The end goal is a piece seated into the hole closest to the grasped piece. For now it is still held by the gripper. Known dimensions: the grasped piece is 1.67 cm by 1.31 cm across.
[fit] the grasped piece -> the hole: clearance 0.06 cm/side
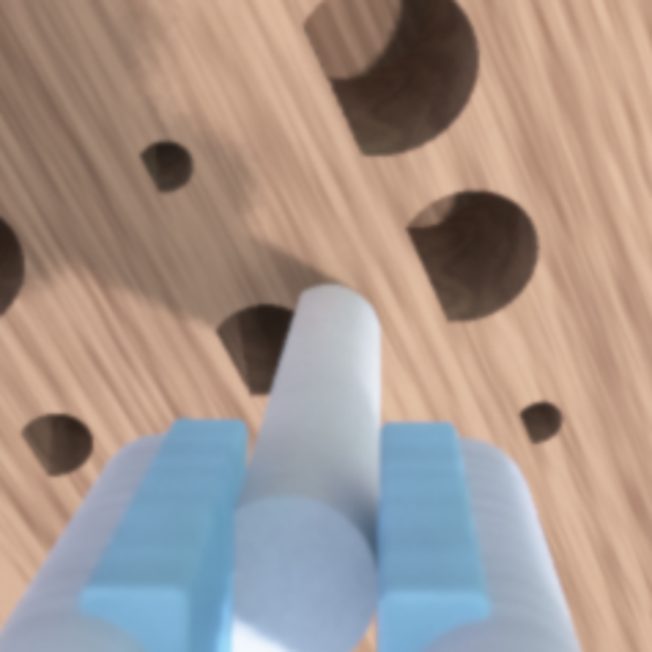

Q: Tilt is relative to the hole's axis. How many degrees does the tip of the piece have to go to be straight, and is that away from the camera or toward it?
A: 21°, toward the camera
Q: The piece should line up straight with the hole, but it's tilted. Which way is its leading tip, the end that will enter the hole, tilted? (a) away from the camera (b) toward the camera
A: a
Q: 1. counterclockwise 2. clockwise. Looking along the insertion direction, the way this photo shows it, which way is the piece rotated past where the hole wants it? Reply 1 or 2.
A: 2
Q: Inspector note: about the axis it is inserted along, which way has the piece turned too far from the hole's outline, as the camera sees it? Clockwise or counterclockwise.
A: clockwise
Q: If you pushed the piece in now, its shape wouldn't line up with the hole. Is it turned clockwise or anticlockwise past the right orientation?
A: It's turned clockwise past it.
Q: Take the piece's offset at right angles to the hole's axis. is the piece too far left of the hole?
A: no
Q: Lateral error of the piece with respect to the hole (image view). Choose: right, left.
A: Right
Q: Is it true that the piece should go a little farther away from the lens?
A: Yes
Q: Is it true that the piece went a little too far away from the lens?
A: No
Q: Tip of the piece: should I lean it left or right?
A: Left.
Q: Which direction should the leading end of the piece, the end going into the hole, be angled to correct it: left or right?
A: left
